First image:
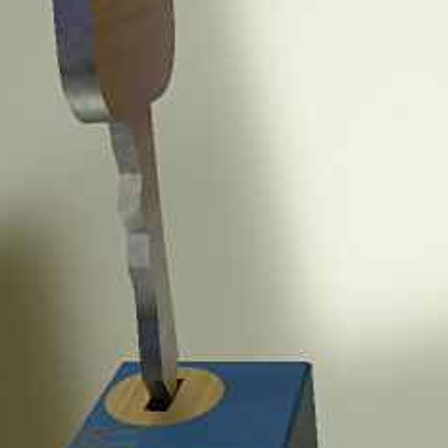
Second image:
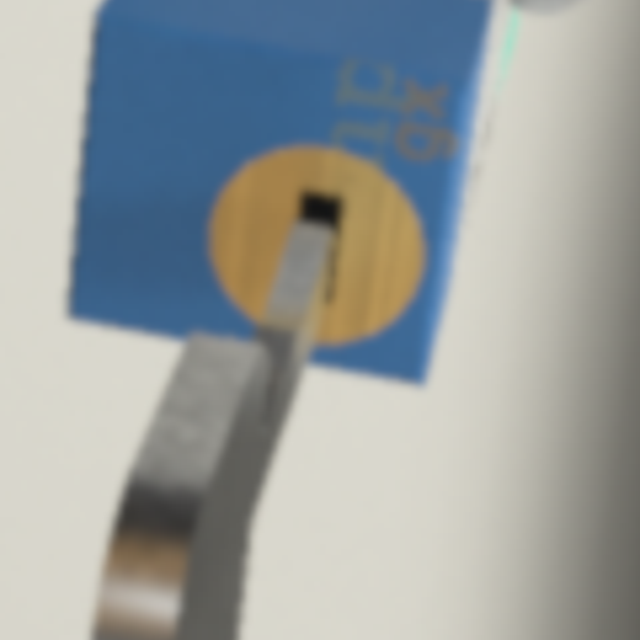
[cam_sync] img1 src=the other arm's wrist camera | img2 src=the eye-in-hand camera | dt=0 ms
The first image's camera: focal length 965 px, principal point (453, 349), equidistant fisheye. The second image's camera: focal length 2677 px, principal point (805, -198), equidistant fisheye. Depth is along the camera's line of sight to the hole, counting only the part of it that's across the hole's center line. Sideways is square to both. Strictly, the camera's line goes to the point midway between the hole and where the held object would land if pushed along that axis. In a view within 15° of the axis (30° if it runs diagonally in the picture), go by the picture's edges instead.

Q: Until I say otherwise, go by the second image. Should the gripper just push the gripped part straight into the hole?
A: Yes. It's lined up and straight, so slide it straight in.
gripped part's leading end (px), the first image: (164, 393)
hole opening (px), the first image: (164, 394)
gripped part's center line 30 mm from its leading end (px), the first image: (128, 107)
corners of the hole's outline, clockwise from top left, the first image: (161, 378), (184, 379), (167, 411), (143, 411)
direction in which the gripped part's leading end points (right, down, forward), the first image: [0.00, 0.90, 0.44]
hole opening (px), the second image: (316, 246)
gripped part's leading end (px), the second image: (315, 247)
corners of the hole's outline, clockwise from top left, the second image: (300, 188), (345, 196), (331, 304), (287, 296)
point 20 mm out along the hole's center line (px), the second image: (256, 409)
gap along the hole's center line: 0.1 mm
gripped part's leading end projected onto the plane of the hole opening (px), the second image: (316, 246)
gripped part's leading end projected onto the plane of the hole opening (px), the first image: (164, 394)
